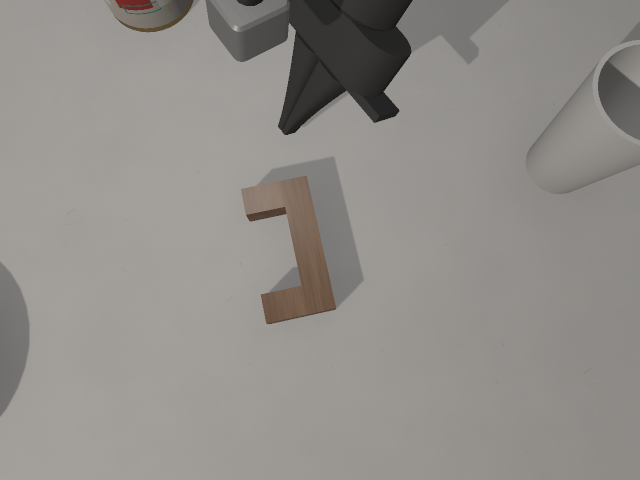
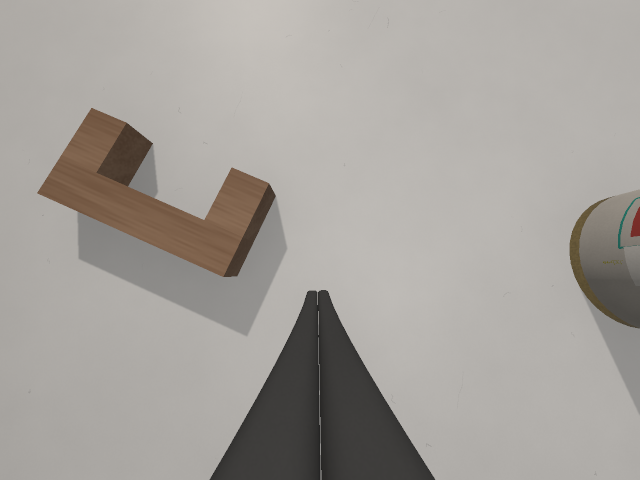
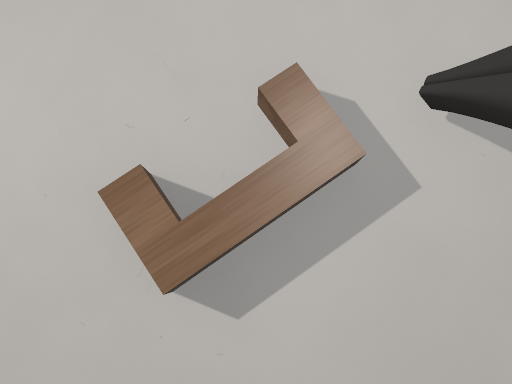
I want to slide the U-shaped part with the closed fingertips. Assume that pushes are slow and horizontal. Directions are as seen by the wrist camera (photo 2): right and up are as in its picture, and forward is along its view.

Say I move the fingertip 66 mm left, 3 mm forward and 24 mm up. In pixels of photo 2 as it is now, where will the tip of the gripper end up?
(188, 251)

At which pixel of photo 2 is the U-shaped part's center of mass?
(161, 203)

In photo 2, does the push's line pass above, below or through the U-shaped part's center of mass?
Below it

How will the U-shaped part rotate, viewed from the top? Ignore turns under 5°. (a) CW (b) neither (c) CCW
a
